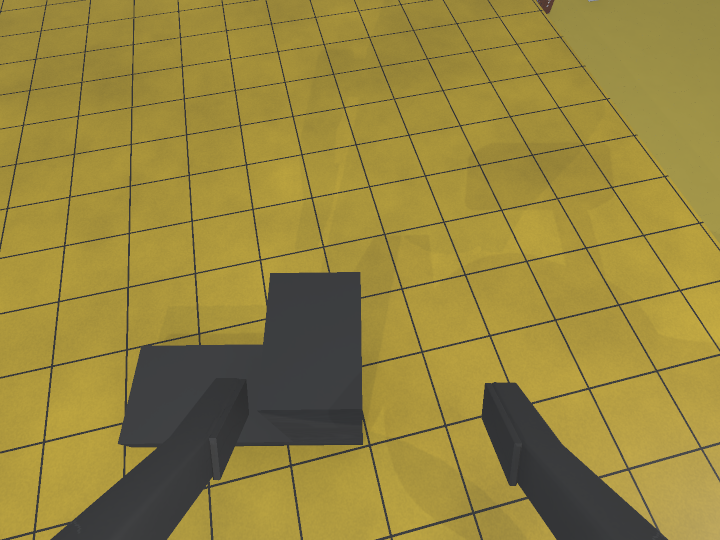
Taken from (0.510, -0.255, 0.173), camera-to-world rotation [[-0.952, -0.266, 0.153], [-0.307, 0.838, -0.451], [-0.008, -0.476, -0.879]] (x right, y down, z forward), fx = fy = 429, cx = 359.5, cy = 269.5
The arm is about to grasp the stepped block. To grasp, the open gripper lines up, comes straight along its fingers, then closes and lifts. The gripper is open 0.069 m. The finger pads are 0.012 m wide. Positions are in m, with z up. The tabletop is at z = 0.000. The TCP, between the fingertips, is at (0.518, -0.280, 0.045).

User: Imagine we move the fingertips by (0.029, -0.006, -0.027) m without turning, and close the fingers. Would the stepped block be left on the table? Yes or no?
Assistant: No
